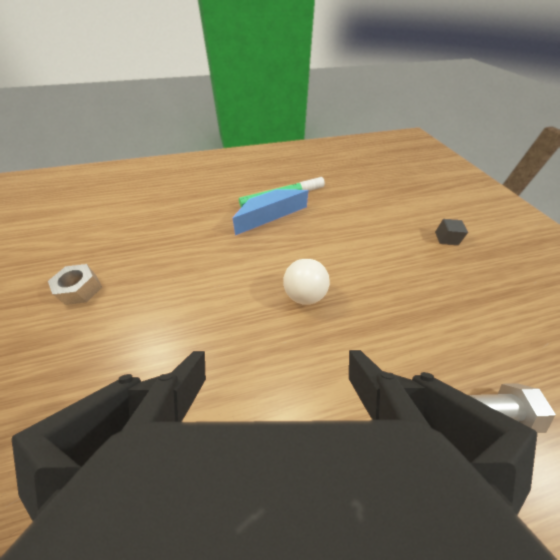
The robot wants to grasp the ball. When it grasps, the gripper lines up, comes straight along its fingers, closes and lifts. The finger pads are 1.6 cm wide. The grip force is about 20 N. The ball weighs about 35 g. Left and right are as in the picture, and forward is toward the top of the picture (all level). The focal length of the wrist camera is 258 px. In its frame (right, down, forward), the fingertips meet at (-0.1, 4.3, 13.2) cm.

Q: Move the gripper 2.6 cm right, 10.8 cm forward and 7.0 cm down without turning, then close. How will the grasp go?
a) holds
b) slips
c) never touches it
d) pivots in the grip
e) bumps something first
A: b

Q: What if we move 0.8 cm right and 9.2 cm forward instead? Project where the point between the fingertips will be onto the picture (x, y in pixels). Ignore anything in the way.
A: (288, 241)

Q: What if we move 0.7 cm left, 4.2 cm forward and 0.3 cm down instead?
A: (265, 300)

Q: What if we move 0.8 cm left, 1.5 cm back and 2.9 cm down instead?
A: (262, 410)

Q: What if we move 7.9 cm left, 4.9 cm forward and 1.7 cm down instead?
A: (160, 303)

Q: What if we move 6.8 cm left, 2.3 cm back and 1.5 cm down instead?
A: (140, 422)

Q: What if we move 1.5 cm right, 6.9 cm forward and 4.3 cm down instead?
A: (297, 300)

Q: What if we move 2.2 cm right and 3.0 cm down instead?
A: (314, 383)

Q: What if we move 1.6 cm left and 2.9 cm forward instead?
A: (250, 316)
